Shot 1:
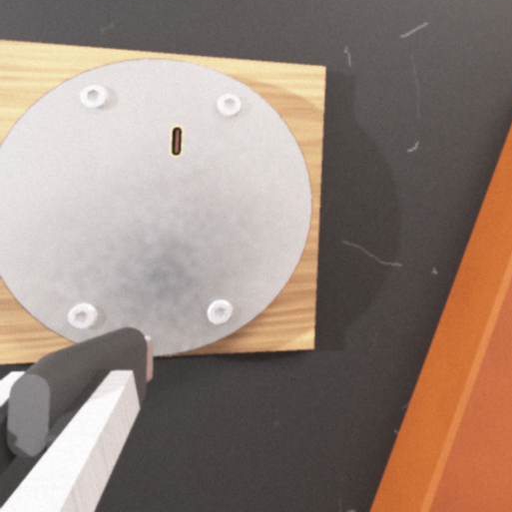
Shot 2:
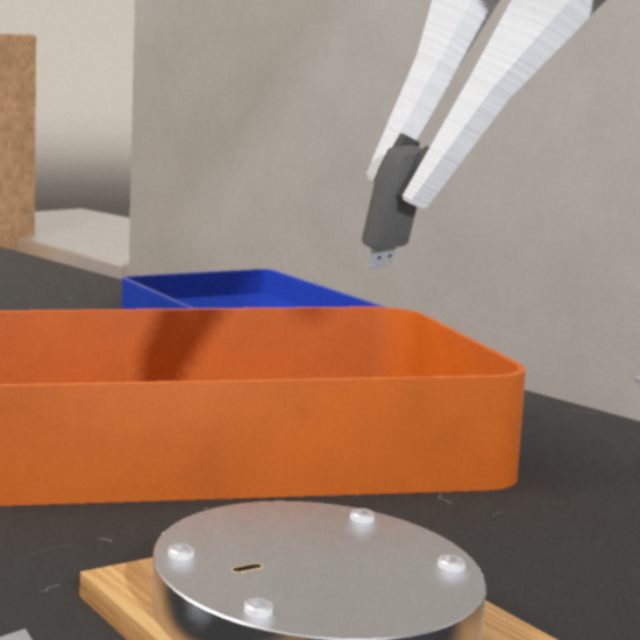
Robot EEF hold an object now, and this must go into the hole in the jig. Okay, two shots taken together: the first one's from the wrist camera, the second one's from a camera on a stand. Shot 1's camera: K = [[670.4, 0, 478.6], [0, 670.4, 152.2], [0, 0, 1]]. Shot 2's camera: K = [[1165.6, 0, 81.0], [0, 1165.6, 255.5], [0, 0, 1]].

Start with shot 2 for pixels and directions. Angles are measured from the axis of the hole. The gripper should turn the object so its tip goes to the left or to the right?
So the tip goes to the right.

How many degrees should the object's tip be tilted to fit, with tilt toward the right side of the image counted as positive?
8°

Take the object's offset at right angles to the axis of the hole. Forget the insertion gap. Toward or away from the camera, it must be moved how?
Toward the camera

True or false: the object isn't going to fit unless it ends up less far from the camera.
True

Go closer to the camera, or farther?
Closer.

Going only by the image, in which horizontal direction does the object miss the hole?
Rightward

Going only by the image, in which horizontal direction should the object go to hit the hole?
Leftward

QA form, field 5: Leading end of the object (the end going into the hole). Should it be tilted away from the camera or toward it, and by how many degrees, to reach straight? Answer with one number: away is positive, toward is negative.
-15°

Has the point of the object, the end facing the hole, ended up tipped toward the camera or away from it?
Away from it
